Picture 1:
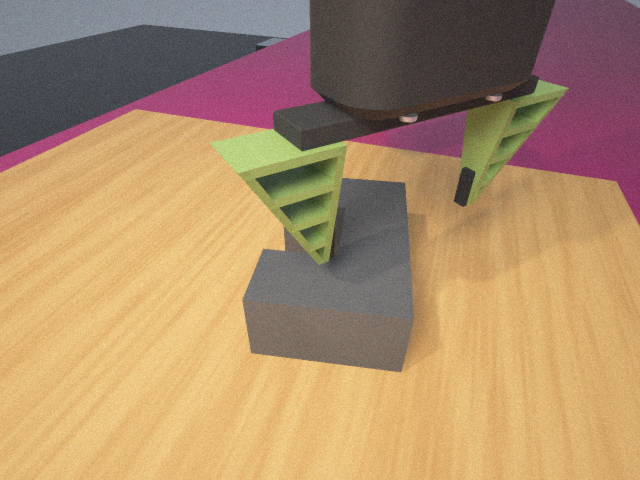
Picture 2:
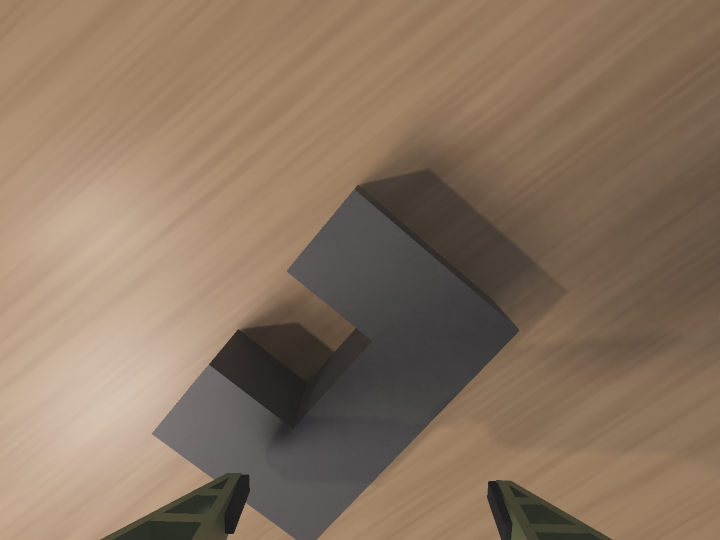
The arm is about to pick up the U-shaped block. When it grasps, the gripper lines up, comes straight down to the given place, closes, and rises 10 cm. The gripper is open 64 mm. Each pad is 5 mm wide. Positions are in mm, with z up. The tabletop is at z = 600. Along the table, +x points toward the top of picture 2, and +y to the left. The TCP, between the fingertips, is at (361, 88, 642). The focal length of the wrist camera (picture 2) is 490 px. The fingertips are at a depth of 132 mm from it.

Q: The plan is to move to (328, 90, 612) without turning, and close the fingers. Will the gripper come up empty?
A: Yes.
